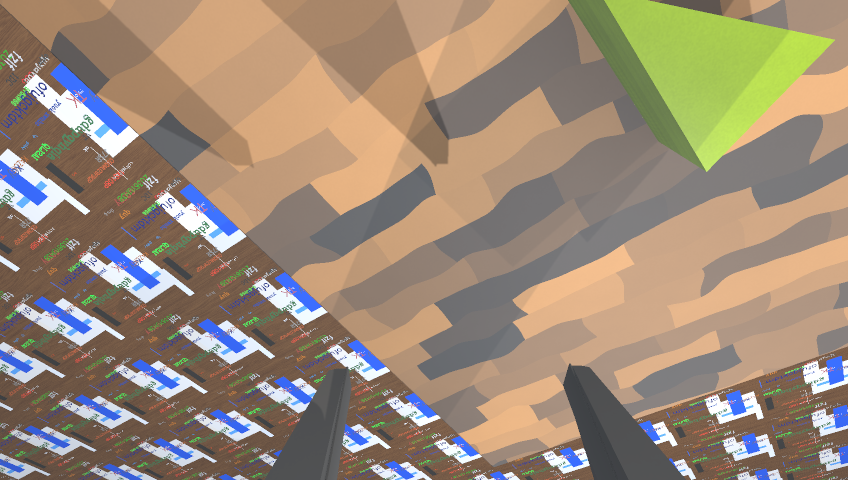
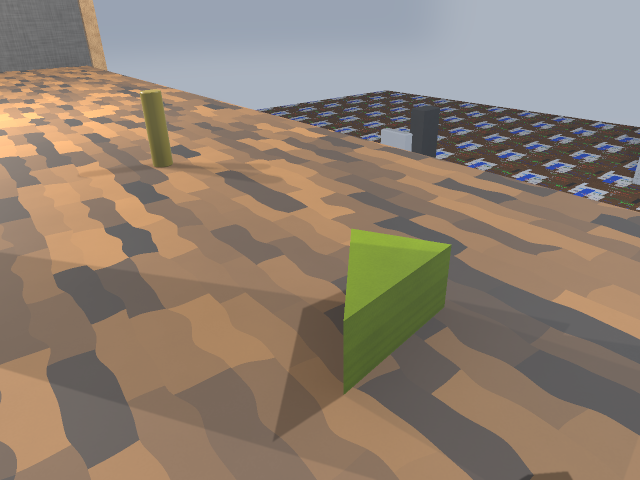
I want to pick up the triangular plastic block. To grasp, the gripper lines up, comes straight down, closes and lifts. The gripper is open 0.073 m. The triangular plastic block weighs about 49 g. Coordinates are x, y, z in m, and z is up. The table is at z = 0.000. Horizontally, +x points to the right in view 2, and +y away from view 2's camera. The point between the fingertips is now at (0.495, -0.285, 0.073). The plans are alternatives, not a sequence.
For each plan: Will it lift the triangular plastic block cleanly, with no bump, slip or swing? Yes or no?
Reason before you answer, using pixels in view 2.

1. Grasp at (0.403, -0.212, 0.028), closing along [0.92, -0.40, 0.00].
Open fingertips: (309, 253) and (477, 284)
Their height above the table: 0.028 m
Way in: clear.
The fingers overlap it by 0.005 m from their tips.
Width at the pads: 0.035 m
Once gripped, the pads press on it about 20° from head-on.
Weight: about 49 g
Center of mass: (383, 292), 0.002 m horizontally from the middle of where it's gripped
The pads can hold that.
Answer: Yes

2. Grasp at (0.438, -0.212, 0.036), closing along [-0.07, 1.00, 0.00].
Open fingertips: (444, 214) and (511, 296)
Their height above the table: 0.036 m
Way in: clear.
Between the pads: nothing. They close 0.004 m short of it.
Answer: No

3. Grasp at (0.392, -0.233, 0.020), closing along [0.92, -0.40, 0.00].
Open fingertips: (282, 292) and (460, 332)
Their height above the table: 0.020 m
Way in: clear.
The fingers overlap it by 0.013 m from their tips.
Width at the pads: 0.020 m
Once gripped, the pads press on it about 20° from head-on.
Weight: about 49 g
Center of mass: (383, 292), 0.021 m horizontally from the middle of where it's gripped
The pads can hold that.
Answer: Yes

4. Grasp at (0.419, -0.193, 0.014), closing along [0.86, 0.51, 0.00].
Open fingertips: (350, 295) and (469, 253)
Their height above the table: 0.014 m
Way in: a finger hits the triangular plastic block at (348, 258).
Answer: No

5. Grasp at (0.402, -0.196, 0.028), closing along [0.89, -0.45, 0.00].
Open fingertips: (309, 235) and (462, 265)
Their height above the table: 0.028 m
Way in: clear.
The fingers overlap it by 0.005 m from their tips.
Width at the pads: 0.045 m
Once gripped, the pads press on it about 5° from head-on.
Weight: about 49 g
Center of mass: (383, 292), 0.016 m horizontally from the middle of where it's gripped
The pads can hold that.
Answer: Yes

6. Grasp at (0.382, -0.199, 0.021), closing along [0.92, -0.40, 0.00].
Open fingertips: (266, 253) and (416, 282)
Their height above the table: 0.021 m
Way in: a finger hits the triangular plastic block at (416, 266).
Answer: No
